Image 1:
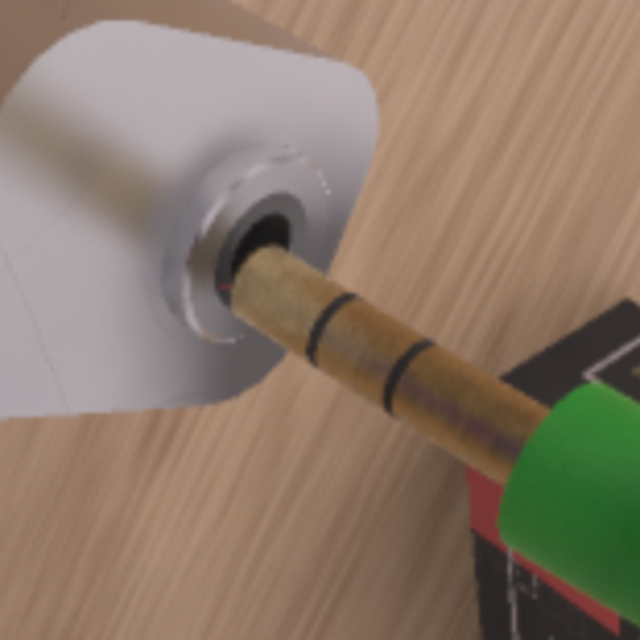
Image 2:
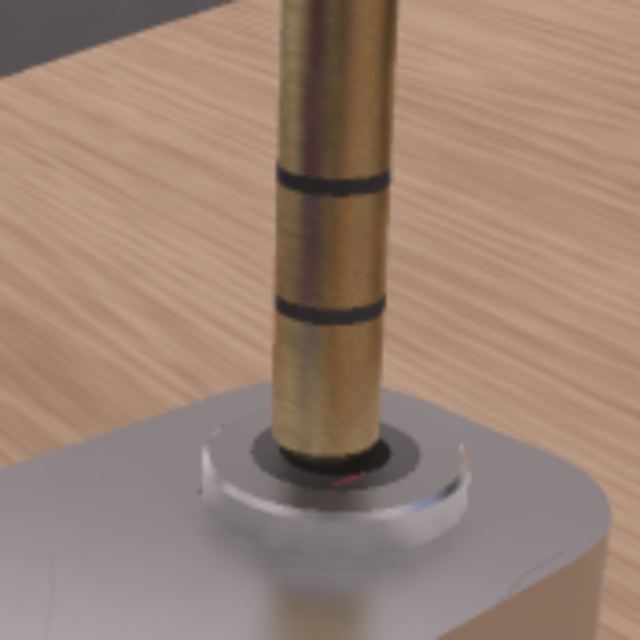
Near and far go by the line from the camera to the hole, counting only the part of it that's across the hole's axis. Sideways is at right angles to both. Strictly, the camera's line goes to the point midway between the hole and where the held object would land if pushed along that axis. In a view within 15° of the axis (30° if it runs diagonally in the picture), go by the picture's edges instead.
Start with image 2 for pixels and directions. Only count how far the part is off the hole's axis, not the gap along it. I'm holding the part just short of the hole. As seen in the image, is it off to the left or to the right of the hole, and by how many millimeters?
To the left, 0.7 mm
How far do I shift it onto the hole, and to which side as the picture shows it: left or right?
0.7 mm to the right
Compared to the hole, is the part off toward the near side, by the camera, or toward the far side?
Toward the near side, 2.7 mm.
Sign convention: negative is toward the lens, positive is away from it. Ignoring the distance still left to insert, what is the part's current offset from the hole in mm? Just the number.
-2.7
